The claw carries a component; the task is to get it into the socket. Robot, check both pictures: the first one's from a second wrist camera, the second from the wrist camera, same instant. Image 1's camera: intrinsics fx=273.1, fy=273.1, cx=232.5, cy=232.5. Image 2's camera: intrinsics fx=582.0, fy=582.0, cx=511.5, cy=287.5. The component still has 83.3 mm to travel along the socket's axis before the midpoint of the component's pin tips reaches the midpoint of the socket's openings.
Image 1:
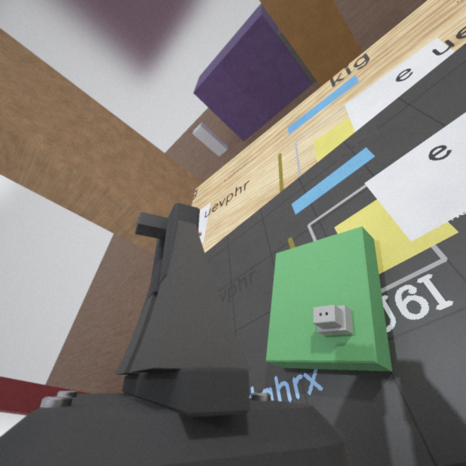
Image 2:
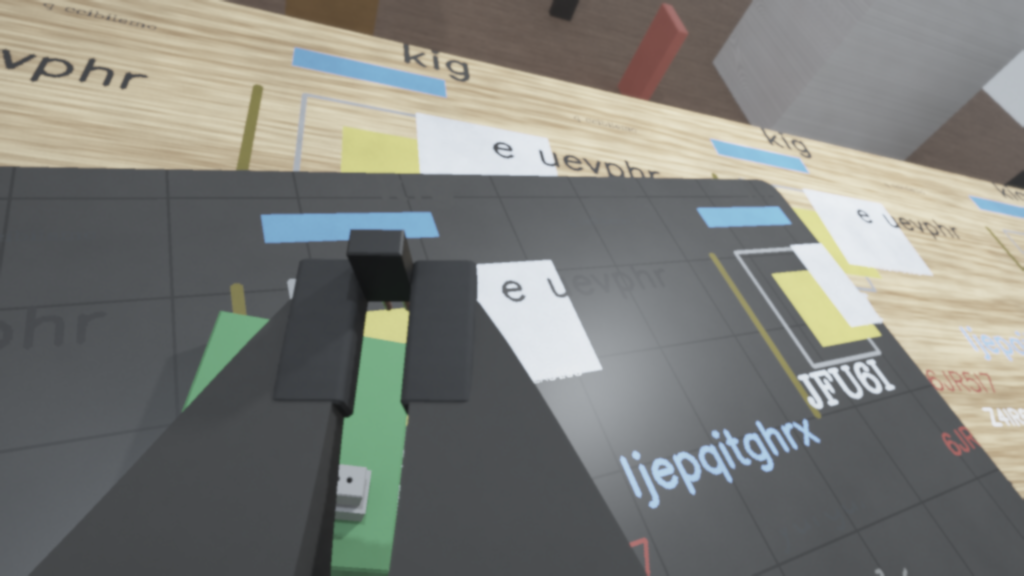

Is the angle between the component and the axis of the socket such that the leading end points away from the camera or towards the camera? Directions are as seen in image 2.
Away
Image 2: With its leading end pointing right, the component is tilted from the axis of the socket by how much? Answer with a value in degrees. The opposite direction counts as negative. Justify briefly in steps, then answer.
Leading end at (398,307)
20 mm back along its center line: (377,248)
If it were straight, that would be at (422,232)
The difference has a component of 37.7 px left
At about 6.75 px/mm, that's 37.7 / 6.75 = 5.6 mm
Its back end leans asin(5.6 / 20) = 16° that way, so its leading end points right
Final answer: +16
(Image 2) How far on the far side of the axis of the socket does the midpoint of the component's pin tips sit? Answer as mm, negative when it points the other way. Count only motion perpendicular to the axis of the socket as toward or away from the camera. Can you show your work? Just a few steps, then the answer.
Image 2: leading end at (398,307), socket at (343,479)
Image 1: leading end at (199,236), socket at (323,314)
Let g be the gap along the axis, d the offset away from image 2's camera, and s the offset to the right in image 2
s ≈ -0.1 mm
In image 2 it looks 30.0 mm out along the axis: 0.35 g + 0.94 d = 30.0
In image 1 it looks 48.8 mm out along the axis: 0.58 g + 0.36 d - 0.73 s = 48.8
Solving: g = 83.5 mm, d = 0.8 mm
Final answer: +0.8
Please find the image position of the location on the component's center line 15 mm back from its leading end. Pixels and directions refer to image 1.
(158,227)
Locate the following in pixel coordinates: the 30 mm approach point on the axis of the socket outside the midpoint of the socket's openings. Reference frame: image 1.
(288,292)
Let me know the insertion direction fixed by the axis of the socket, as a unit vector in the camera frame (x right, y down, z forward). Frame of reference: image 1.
[0.71, 0.49, 0.51]
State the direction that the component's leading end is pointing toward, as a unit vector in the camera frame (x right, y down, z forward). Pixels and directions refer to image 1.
[0.90, 0.20, 0.38]
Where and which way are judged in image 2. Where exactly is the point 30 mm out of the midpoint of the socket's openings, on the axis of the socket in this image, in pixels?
(357,435)
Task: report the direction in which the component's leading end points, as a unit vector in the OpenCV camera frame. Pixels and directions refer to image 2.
[-0.02, 0.47, 0.88]
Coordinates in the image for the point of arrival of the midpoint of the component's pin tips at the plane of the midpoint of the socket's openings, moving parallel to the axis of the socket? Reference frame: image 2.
(343,477)
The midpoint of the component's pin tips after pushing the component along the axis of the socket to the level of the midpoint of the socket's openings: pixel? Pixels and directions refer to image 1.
(323,313)
